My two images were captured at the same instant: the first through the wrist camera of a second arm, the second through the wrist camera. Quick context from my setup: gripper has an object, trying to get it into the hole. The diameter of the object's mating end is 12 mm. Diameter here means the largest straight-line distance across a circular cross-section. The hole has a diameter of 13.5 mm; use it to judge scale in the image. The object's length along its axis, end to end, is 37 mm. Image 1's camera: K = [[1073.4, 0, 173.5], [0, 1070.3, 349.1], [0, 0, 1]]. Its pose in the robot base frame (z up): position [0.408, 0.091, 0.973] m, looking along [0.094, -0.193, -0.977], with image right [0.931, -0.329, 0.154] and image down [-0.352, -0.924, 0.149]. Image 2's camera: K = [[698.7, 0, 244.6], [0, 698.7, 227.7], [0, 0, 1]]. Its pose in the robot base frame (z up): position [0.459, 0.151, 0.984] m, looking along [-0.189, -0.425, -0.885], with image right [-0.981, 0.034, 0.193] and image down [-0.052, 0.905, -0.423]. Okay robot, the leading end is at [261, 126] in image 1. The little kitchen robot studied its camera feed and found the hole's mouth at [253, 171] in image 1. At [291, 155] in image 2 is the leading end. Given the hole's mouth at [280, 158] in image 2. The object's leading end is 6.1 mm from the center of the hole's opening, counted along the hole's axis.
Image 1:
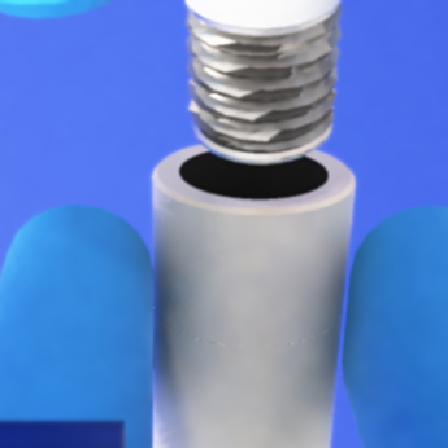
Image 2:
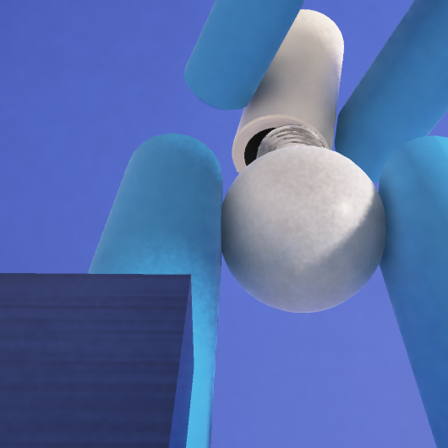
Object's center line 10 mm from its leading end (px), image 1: [263, 13]
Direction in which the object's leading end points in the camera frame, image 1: [0.05, 0.71, 0.70]
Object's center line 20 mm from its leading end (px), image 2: [298, 209]
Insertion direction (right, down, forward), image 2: [0.16, -0.65, 0.75]
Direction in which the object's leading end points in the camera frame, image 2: [0.00, -0.48, 0.88]
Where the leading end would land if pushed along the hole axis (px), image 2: [295, 135]
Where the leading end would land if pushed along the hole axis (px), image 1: [258, 195]

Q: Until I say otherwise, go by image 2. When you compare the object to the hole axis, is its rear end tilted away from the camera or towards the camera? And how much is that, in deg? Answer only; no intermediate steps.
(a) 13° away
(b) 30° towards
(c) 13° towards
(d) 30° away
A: c

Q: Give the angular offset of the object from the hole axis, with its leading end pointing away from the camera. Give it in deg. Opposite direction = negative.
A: 13

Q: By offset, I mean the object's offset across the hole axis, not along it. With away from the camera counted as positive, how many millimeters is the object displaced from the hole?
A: -5.5 mm

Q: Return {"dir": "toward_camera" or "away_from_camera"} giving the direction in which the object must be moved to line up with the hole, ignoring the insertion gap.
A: {"dir": "away_from_camera"}

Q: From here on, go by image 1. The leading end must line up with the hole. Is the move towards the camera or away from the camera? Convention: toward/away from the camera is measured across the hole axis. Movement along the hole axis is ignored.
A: Away

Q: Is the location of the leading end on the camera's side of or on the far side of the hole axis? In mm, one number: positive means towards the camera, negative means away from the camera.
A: 5.8
